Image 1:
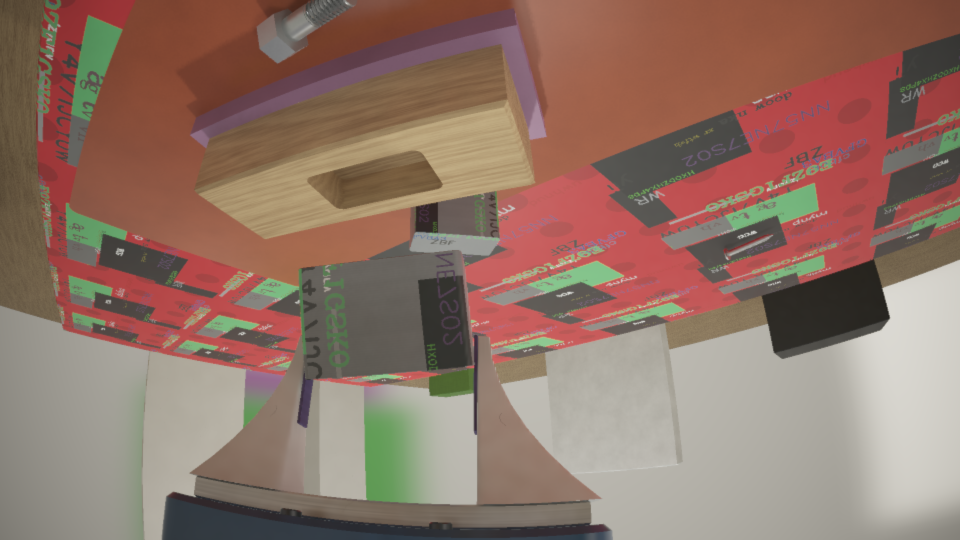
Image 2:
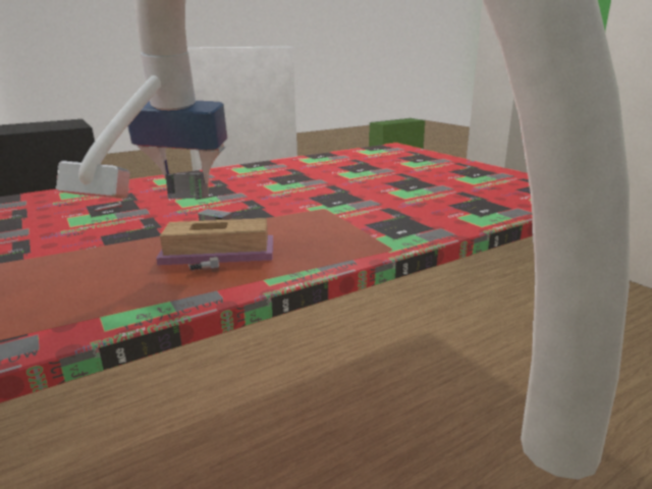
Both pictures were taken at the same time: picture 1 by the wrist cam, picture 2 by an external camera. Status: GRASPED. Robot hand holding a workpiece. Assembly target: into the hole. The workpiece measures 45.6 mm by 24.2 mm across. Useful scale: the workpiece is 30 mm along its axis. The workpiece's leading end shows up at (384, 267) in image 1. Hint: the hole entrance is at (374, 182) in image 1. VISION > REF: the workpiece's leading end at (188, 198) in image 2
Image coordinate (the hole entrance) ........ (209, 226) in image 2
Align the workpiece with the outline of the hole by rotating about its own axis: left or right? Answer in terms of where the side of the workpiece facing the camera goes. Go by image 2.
Right
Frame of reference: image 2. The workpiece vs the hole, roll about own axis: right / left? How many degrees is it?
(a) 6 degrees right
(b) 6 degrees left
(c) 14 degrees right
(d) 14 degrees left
d
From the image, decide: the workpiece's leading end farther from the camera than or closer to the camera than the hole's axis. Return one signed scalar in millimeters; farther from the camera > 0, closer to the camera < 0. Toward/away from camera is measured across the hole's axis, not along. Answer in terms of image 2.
-17.0
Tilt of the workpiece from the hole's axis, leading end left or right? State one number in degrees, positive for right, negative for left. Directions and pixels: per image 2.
-2
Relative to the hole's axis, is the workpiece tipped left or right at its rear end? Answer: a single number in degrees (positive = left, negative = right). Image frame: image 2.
-2
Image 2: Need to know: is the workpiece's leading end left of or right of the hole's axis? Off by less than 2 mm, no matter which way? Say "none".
Left
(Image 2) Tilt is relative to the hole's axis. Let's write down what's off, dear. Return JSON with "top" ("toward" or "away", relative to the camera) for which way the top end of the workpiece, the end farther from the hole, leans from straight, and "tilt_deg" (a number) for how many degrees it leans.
{"top": "away", "tilt_deg": 12}
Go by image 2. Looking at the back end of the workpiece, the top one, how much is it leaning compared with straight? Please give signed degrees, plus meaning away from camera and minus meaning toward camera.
+12°
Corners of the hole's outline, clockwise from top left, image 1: (303, 178), (419, 148), (445, 187), (338, 210)
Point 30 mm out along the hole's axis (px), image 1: (369, 254)
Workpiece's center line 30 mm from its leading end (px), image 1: (394, 372)
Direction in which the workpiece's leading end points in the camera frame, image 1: [-0.12, -0.98, 0.18]
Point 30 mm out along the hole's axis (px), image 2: (206, 204)
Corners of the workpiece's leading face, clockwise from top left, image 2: (166, 199), (176, 197), (209, 196), (201, 198)
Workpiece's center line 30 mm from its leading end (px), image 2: (186, 173)
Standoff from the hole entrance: 45.6 mm
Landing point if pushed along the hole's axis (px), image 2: (193, 232)
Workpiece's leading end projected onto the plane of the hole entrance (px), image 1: (391, 141)
